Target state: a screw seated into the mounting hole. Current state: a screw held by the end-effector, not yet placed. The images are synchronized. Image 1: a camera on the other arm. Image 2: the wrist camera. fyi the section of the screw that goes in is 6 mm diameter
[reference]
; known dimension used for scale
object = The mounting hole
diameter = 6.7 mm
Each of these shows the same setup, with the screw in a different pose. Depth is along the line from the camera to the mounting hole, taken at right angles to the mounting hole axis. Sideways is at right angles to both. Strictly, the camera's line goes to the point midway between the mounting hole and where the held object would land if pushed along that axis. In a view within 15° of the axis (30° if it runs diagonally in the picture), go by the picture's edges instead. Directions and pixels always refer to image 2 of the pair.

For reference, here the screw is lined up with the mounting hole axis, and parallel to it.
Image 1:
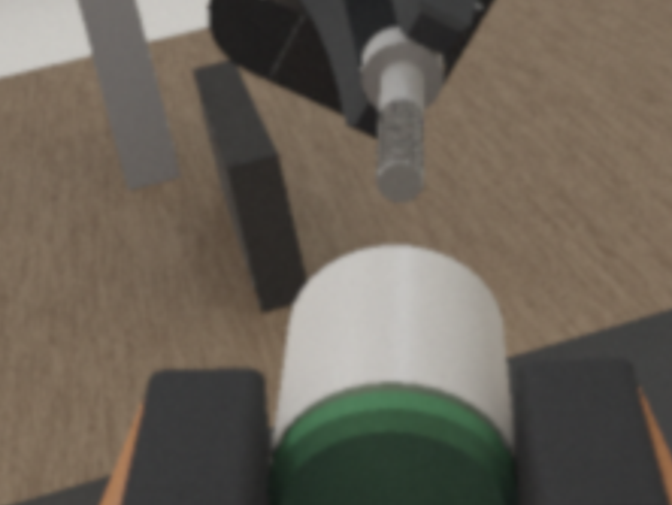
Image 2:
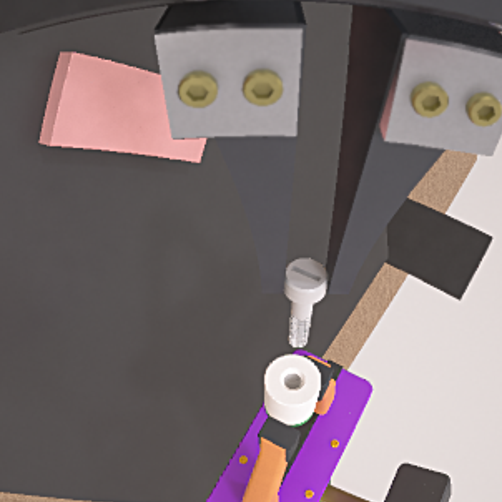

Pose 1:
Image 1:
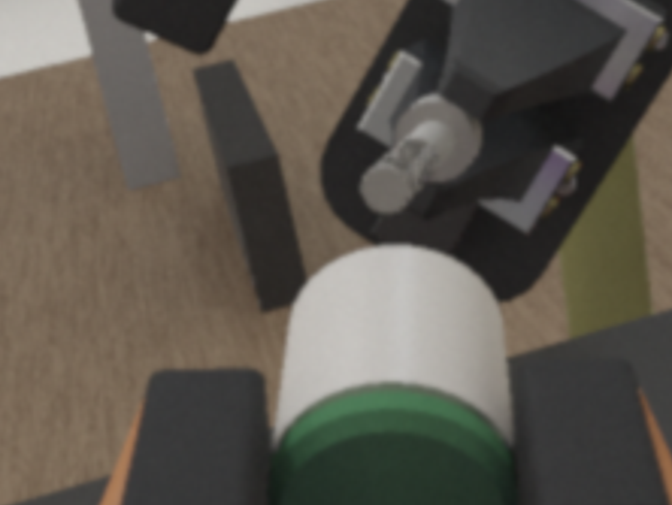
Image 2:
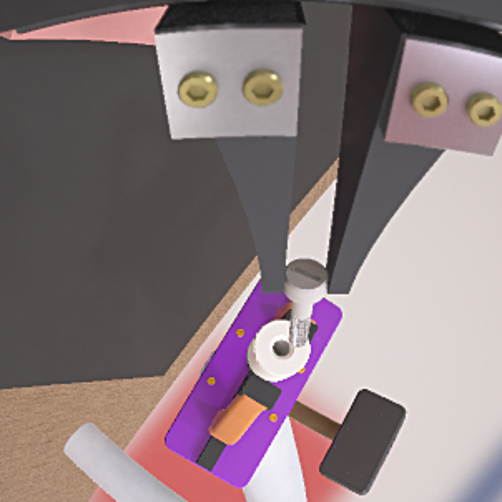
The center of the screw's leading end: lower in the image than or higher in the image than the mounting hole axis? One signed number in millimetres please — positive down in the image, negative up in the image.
2.0

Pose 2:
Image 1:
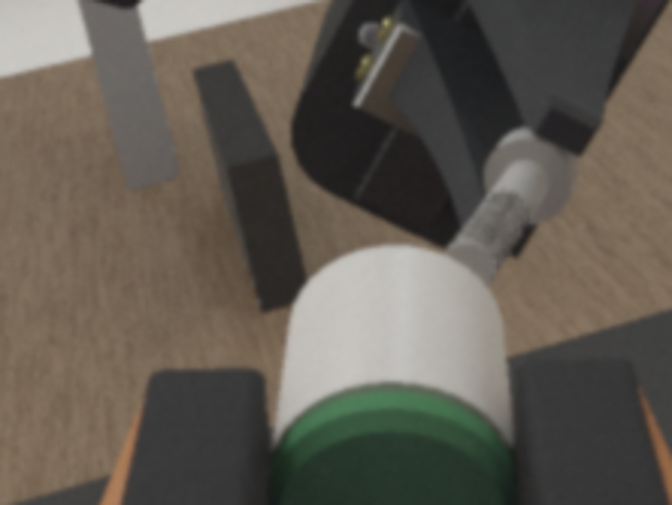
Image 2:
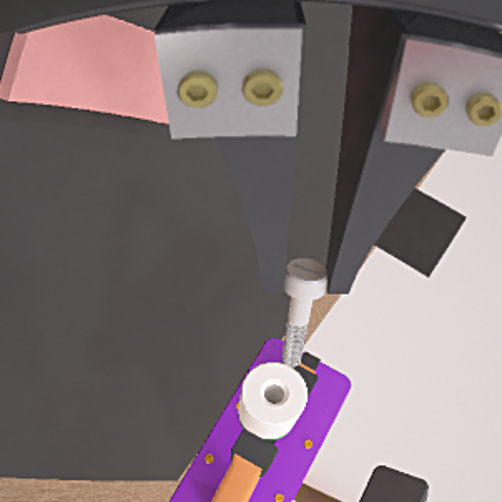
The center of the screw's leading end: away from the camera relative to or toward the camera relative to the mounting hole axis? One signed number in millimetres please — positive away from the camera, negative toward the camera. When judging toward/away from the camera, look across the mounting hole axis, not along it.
7.6
